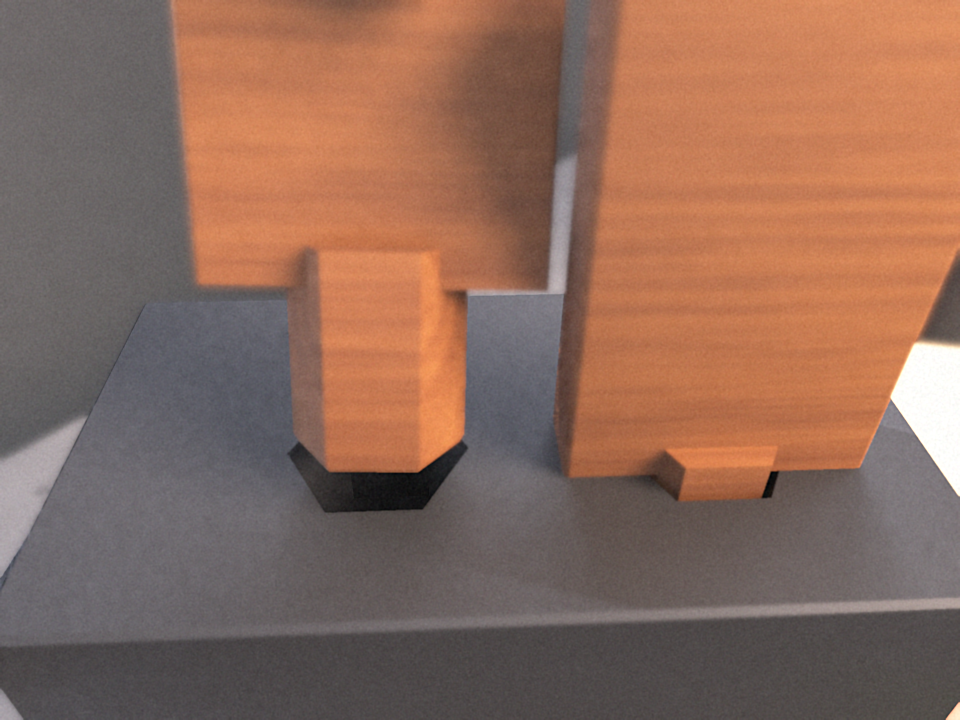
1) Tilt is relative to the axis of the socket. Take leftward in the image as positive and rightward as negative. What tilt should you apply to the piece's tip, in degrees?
-5°
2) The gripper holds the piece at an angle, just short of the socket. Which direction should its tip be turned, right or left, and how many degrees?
Right, 5 degrees
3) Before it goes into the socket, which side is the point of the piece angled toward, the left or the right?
It's angled toward the left.
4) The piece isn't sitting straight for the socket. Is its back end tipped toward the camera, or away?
Away
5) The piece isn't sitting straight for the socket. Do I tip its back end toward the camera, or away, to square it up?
Toward
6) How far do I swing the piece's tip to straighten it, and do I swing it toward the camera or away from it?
20°, away from the camera
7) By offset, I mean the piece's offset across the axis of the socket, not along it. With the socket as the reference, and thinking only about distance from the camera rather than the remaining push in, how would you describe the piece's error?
Closer to the camera than the target
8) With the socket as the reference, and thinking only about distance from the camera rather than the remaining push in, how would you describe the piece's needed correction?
Further from the camera
